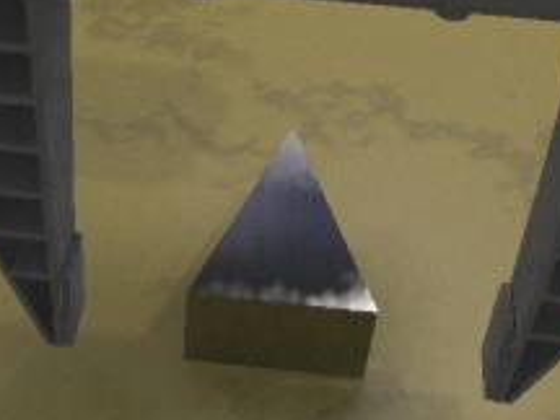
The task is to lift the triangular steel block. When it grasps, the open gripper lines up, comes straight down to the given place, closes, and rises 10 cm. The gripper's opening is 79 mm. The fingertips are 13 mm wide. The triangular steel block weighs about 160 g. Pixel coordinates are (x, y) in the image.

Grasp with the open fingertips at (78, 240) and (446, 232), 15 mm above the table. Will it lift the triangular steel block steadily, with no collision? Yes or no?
Yes
